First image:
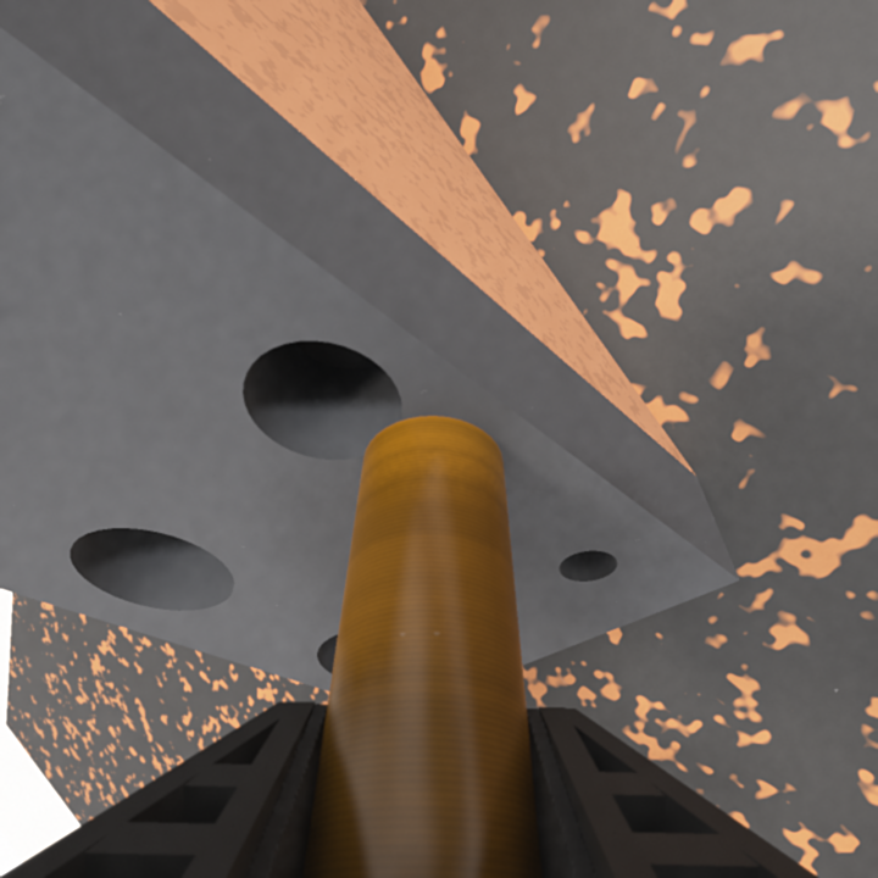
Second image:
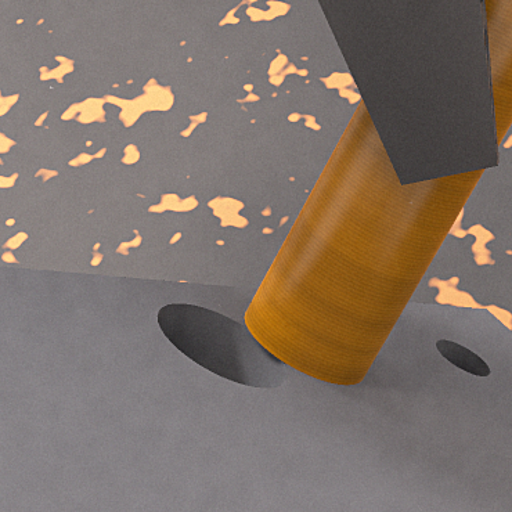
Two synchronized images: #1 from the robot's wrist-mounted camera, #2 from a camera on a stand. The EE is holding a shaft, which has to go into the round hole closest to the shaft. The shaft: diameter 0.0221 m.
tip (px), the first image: [433, 467]
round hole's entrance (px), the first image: [323, 406]
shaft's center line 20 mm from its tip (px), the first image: [430, 578]
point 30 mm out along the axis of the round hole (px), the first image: [278, 597]
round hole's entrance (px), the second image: [223, 345]
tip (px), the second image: [305, 344]
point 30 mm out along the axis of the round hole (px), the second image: [311, 182]
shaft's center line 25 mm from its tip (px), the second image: [376, 217]
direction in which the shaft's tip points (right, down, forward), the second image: [-0.47, 0.80, 0.36]
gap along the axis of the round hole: 0.1 mm
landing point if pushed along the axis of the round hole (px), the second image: [304, 345]
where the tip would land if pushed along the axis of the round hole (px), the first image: [433, 466]
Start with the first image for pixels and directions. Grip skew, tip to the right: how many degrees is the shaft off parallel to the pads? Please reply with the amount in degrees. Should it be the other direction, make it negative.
0
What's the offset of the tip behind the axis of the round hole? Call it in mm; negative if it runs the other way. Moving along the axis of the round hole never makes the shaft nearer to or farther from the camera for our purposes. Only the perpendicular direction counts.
9.9
